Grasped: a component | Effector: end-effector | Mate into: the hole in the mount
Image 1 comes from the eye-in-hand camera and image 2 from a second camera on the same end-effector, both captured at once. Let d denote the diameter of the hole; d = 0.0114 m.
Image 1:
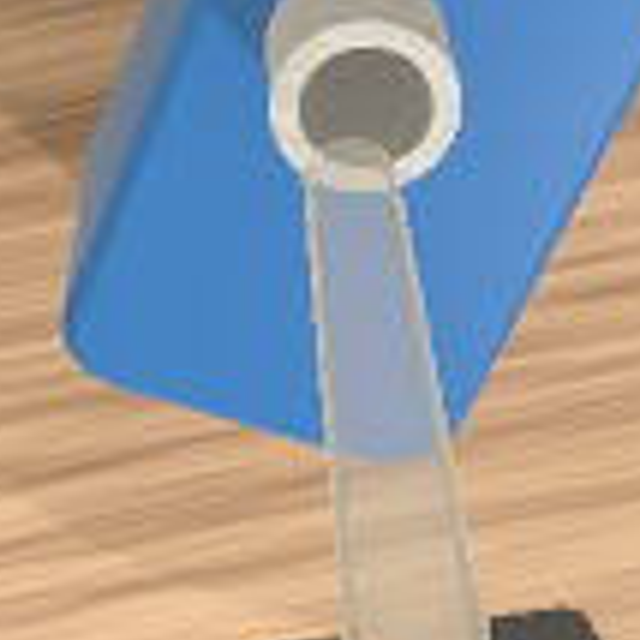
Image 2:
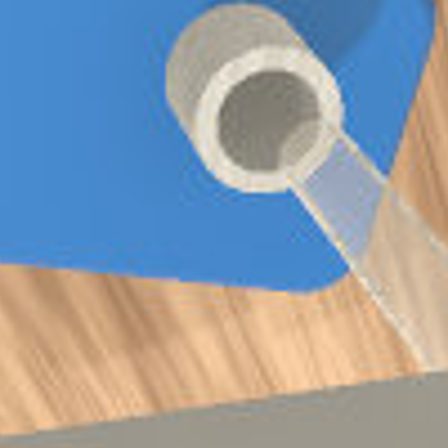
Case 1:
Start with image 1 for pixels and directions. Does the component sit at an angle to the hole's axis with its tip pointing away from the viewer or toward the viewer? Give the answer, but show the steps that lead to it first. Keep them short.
If it were straight, the component would be seen about 30° from end-on
It's seen about 29° from end-on
Its rear end leans 30 - 29 = 1° toward the viewer, so its tip points away from the viewer
Answer: away
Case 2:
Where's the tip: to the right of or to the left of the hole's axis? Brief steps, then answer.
Tip at (350, 180), hole at (365, 108)
Gap along the axis ≈ 13.2 mm
Pushed straight in, it lands at (340, 100)
Its miss has a component of 23.8 px to the left
Scale that way ≈ 12.03 px/mm
Offset = 23.8 / 12.03 = 2.0 mm
Answer: left
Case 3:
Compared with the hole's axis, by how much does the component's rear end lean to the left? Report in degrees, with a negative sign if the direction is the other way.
0
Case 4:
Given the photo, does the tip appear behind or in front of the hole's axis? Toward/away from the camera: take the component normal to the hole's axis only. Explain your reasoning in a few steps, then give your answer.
Image 1: tip at (350, 180), hole at (365, 108)
Image 2: tip at (314, 155), hole at (269, 122)
Let g be the gap along the axis, d the offset away from image 1's camera, and s the offset to the right in image 1
s ≈ -2.0 mm
In image 1 it looks 5.2 mm out along the axis: 0.47 g + 0.88 d + 0.01 s = 5.2
In image 2 it looks 5.0 mm out along the axis: 0.48 g - 0.28 d + 0.83 s = 5.0
Solving: g = 13.2 mm, d = -1.1 mm
Answer: in front
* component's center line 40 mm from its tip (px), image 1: (399, 525)
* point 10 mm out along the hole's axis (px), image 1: (374, 168)
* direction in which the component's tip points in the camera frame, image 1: [-0.06, -0.38, 0.92]
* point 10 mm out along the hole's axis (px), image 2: (298, 163)
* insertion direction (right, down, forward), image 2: [-0.34, -0.61, 0.72]
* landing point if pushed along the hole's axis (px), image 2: (274, 101)
